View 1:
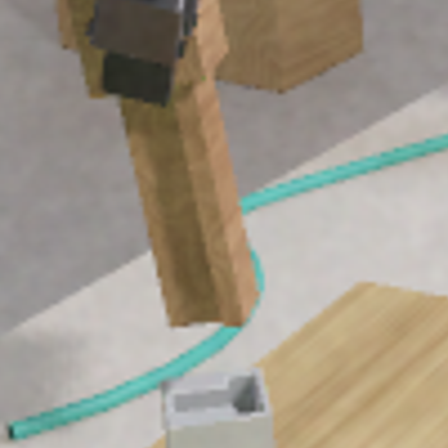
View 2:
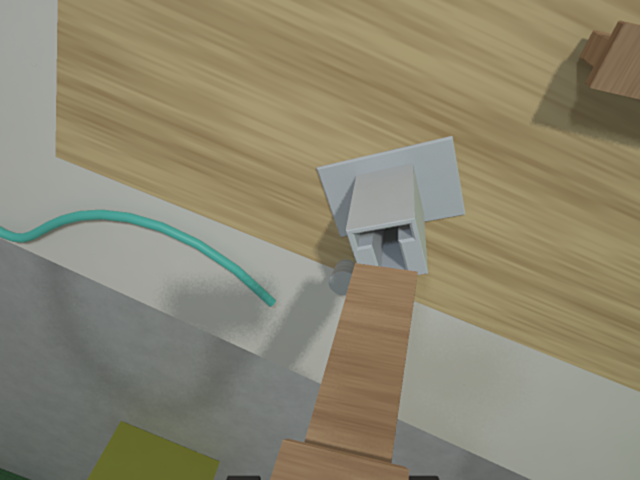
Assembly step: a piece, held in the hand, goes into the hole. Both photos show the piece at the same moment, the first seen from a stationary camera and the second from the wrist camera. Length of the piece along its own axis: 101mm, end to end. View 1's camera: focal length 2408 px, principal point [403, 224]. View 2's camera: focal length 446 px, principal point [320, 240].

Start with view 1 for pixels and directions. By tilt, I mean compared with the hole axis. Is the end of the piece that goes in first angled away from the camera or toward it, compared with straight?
toward
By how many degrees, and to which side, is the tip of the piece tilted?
6° to the right
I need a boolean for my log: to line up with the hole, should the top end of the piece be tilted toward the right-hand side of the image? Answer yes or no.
yes
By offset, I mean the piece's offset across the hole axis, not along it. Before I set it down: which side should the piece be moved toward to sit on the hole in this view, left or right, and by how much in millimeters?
Left, 1.8 millimeters
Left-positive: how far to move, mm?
1.8 mm
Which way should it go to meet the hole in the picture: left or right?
Left
